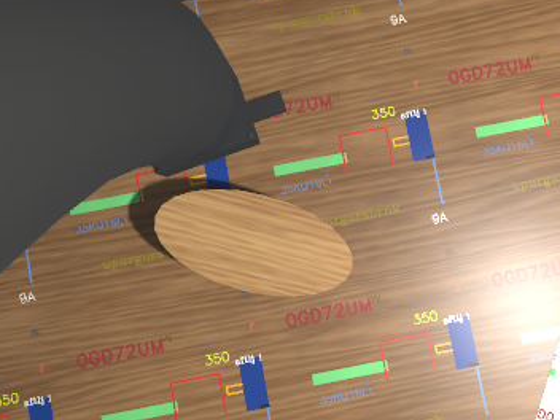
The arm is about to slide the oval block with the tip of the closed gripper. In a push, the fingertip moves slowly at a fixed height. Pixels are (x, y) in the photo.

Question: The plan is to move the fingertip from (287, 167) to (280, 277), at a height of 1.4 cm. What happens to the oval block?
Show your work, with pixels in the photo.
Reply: In the photo, it goes mostly down.
The center of mass is at (256, 241).
The push's line passes right of the center of mass.
Pushing down, right of the center of mass, turns it clockwise.
Answer: It slides, and turns clockwise by about 45° (seen from above).
